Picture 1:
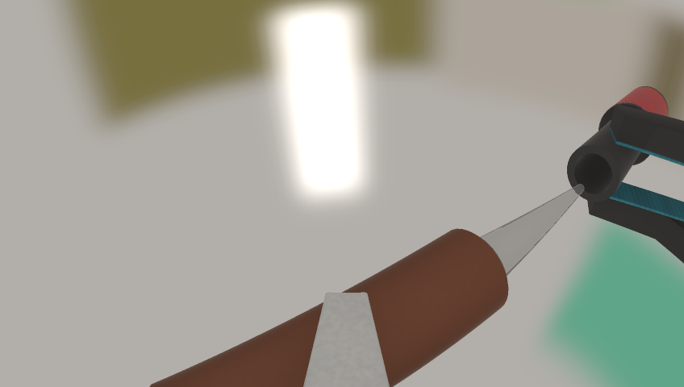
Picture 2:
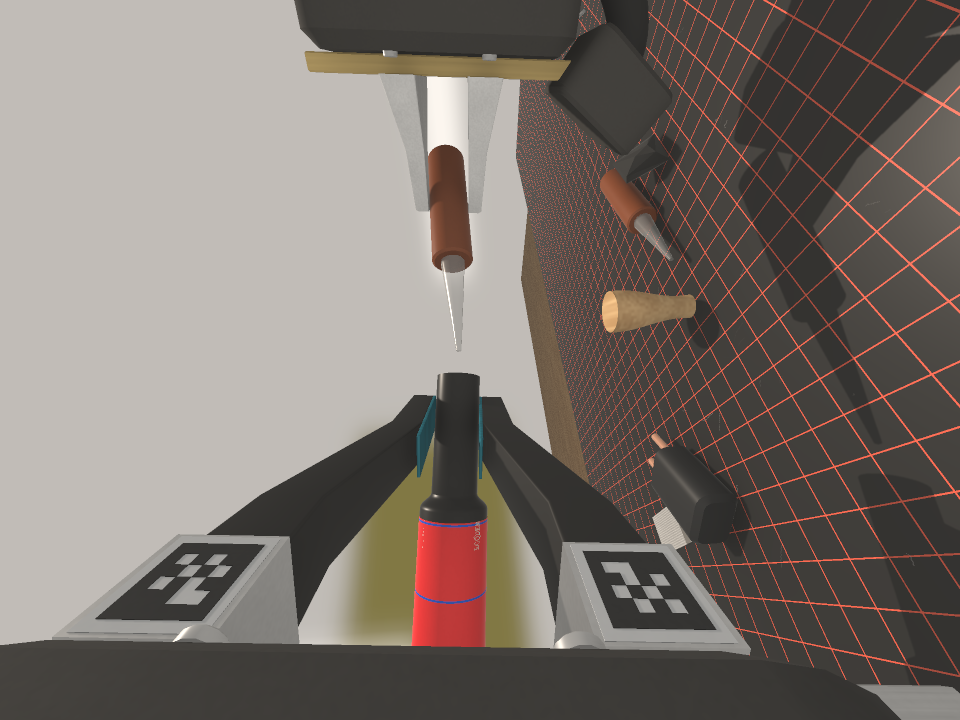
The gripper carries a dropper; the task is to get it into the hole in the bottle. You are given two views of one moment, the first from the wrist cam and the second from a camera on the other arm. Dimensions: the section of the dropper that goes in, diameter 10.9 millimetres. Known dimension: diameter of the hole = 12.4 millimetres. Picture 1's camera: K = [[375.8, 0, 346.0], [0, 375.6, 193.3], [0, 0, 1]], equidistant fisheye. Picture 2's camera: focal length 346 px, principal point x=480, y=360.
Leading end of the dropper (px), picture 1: x=581, y=187
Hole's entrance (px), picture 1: x=592, y=173
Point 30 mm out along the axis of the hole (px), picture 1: x=554, y=214
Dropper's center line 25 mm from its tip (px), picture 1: x=530, y=228
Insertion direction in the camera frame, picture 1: [0.78, -0.35, 0.52]
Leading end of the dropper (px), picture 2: x=458, y=350
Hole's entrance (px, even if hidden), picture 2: x=458, y=376
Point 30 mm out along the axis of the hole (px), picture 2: x=461, y=307
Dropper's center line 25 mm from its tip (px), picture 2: x=455, y=298
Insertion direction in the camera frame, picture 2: [-0.02, 0.97, -0.23]
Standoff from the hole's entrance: 1.08 cm
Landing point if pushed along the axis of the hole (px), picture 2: x=457, y=376
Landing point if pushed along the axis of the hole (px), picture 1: x=592, y=175
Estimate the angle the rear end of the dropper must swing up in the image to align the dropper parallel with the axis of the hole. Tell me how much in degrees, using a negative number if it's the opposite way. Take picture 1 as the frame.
6.0
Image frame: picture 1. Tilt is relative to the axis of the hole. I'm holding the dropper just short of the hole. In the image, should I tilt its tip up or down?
Down
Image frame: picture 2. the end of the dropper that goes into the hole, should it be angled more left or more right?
left
